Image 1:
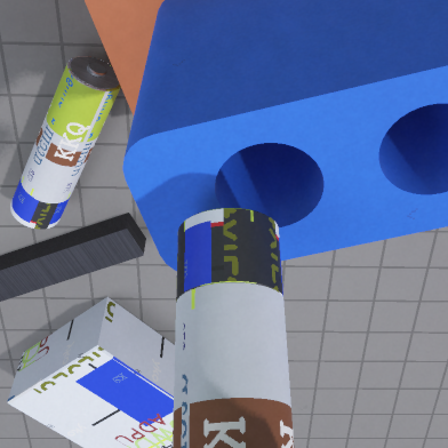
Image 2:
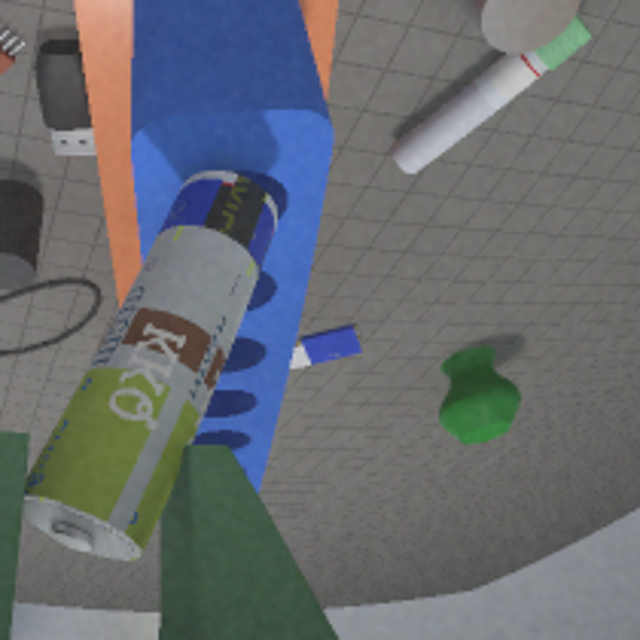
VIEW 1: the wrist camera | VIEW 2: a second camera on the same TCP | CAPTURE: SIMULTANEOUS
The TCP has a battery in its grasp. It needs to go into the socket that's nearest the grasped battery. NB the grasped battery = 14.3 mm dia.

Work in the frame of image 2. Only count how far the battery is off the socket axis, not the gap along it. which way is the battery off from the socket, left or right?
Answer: left
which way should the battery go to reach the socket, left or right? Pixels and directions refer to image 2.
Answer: right
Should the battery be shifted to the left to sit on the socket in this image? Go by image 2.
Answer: No
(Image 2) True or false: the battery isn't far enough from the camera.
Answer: True
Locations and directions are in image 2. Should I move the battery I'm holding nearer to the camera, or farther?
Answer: I should move it farther.
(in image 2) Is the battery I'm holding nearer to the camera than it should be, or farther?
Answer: It's nearer than it should be.
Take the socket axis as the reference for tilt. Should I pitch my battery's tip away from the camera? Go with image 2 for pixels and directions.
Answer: No.
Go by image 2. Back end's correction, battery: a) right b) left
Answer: a
